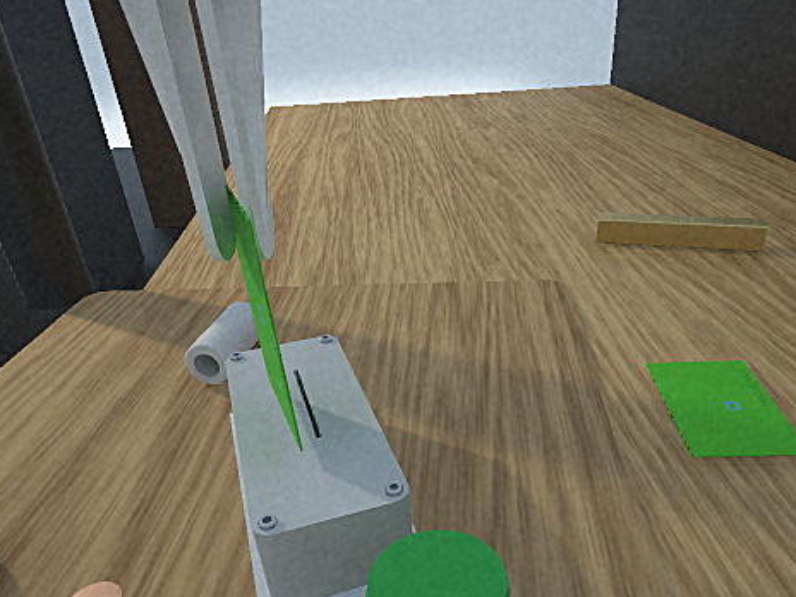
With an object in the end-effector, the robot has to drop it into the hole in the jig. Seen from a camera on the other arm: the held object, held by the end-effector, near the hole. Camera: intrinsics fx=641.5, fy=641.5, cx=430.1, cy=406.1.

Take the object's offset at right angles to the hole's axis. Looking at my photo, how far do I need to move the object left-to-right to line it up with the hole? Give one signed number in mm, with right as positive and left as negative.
+9.5 mm

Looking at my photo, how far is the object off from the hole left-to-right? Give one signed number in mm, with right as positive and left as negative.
-9.5 mm

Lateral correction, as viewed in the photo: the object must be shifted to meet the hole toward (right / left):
Right

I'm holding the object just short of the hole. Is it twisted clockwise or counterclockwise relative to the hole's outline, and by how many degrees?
Counterclockwise, 5 degrees.

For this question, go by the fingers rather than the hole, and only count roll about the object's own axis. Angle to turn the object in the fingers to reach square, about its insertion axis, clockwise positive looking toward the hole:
+24°

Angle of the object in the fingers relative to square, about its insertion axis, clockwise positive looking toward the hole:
-24°

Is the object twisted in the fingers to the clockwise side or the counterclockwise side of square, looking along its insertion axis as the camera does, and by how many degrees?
the counterclockwise side, 24 degrees

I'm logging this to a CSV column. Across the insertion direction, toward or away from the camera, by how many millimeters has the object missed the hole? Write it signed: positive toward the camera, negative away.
14.4

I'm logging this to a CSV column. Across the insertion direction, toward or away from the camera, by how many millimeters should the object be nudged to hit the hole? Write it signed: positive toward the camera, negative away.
-14.4
